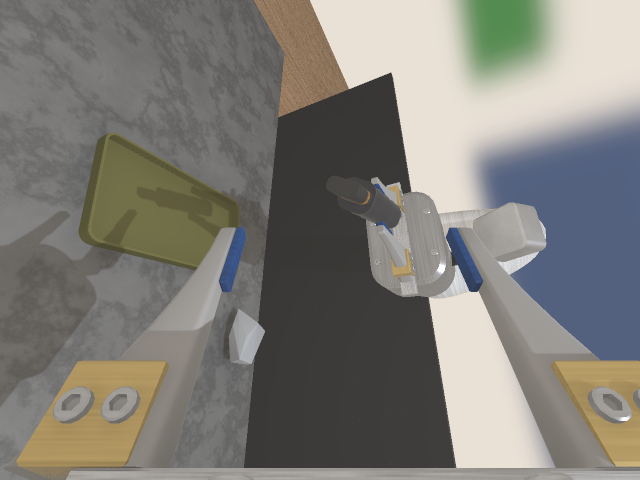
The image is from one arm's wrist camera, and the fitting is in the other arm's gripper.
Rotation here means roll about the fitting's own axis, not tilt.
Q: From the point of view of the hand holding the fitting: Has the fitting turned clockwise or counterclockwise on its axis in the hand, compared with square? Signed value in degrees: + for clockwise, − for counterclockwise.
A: -31.9
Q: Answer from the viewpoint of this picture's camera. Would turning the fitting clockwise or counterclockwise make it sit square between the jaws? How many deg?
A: counterclockwise, 31.9°
